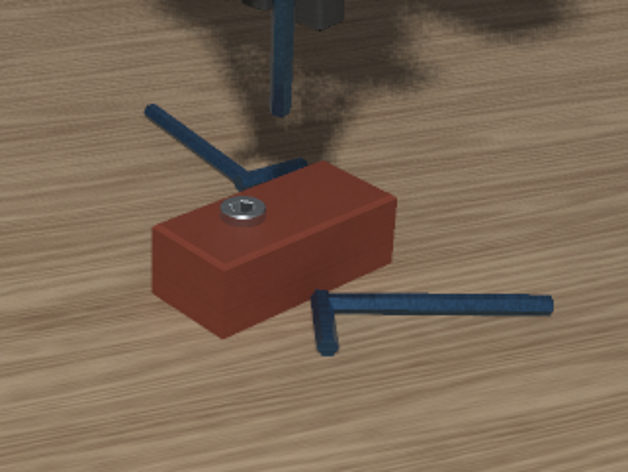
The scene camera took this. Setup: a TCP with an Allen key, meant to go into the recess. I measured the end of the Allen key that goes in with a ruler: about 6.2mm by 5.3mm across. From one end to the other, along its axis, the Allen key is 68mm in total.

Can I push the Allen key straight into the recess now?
No. Swing the Allen key's tail end 18° further from the camera, pivoting on its tip. Turn it 3° clockwise, as seen from its tail end. Shift the Allen key 9 mm to the left and 7 mm nearer to the camera. Then slide it straight in.
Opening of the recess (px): [243, 206]
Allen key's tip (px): [279, 111]
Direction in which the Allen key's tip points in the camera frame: [0.03, 0.67, 0.74]
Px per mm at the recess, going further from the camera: 1.7
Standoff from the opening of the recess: 26 mm
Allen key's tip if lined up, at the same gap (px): [245, 120]
